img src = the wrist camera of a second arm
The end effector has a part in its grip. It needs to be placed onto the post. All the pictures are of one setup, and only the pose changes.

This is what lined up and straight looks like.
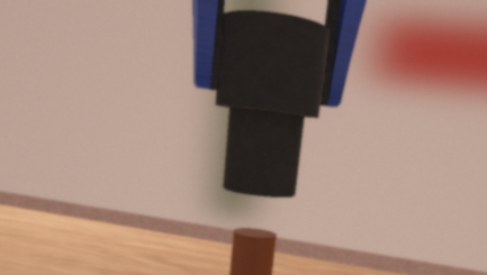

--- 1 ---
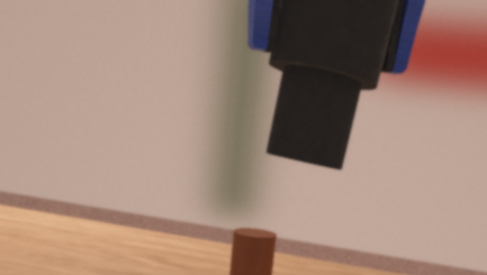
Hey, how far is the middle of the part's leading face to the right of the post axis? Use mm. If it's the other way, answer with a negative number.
12.7

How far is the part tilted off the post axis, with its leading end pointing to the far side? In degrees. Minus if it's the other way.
-2

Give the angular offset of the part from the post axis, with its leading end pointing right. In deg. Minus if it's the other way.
-6

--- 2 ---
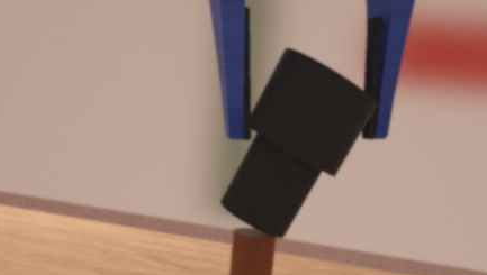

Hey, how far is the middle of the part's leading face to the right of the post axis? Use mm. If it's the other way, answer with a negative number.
-1.3

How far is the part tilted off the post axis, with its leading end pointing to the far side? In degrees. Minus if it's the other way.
2

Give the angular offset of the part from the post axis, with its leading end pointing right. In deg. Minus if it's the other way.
-23

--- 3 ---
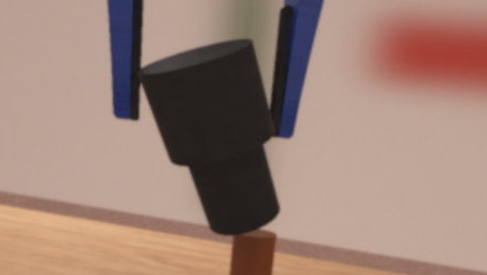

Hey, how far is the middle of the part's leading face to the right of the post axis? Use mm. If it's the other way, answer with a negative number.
-3.8

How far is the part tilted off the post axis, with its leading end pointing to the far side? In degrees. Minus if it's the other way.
17

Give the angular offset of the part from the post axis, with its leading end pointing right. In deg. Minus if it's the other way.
20

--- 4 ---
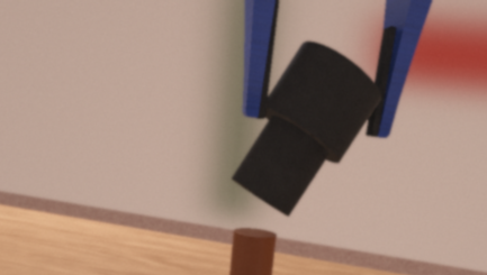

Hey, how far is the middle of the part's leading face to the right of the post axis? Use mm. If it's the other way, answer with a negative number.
0.5

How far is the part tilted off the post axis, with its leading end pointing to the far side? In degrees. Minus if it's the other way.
-9

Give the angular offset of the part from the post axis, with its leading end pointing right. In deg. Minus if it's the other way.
-27

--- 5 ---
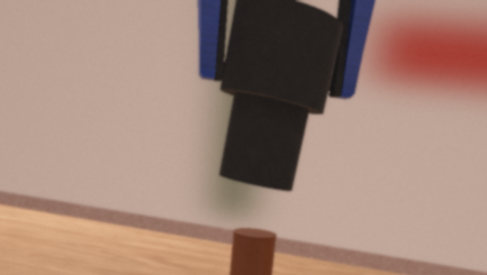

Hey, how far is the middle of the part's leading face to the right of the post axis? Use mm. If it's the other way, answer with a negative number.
-1.4

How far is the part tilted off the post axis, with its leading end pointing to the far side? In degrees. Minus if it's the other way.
-2

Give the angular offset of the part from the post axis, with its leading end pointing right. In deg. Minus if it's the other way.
-6
